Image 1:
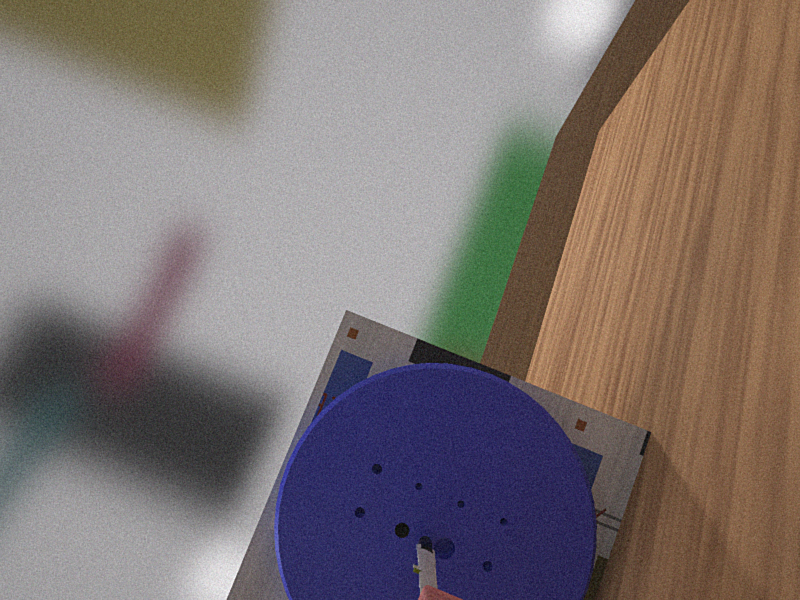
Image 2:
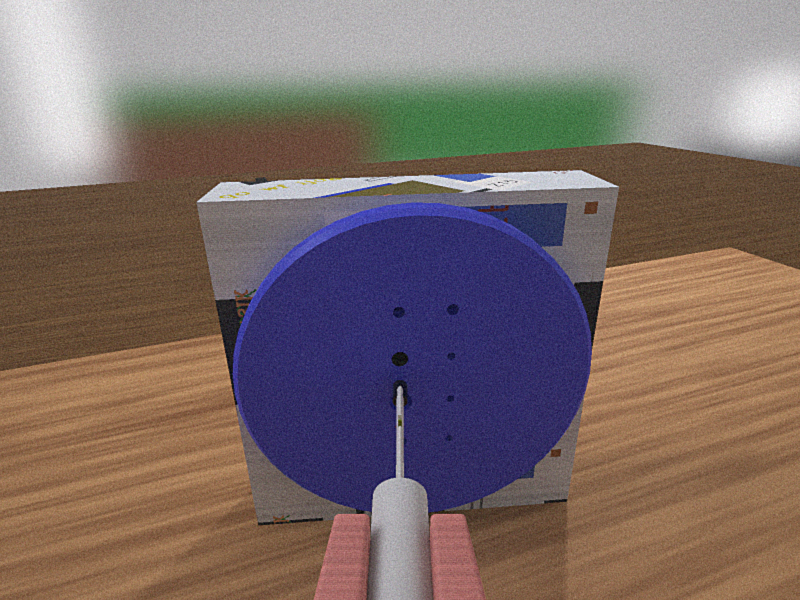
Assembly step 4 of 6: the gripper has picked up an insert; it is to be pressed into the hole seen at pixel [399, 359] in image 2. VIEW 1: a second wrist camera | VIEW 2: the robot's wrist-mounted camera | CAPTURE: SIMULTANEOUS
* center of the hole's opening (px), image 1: (402, 530)
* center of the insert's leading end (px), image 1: (425, 542)
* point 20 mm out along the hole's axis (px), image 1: (401, 552)
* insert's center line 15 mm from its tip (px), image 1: (426, 563)
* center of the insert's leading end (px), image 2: (400, 385)
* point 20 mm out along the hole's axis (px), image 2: (405, 396)
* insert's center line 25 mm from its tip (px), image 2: (400, 439)
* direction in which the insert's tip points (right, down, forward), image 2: [0.00, -0.44, 0.90]
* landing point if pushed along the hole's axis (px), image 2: (399, 382)
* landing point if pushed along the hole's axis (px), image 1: (424, 540)
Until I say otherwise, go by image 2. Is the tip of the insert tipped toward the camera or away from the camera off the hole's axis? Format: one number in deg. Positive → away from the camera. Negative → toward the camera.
-1
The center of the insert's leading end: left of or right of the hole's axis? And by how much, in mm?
1.2 mm left
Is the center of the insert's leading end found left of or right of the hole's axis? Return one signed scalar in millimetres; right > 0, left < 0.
-1.2
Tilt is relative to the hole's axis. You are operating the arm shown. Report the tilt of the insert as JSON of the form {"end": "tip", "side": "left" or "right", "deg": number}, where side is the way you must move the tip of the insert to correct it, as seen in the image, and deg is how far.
{"end": "tip", "side": "left", "deg": 5}
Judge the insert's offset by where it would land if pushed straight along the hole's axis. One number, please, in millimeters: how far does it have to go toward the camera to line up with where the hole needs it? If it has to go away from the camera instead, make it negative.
+8.9 mm
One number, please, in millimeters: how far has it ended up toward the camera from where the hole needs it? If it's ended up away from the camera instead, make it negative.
-8.9 mm
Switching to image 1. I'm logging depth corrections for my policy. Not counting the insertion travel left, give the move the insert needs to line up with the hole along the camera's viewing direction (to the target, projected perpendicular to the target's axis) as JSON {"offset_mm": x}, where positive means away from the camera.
{"offset_mm": -3.9}
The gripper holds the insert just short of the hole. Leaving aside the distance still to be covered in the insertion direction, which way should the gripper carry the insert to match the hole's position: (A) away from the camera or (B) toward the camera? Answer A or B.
B
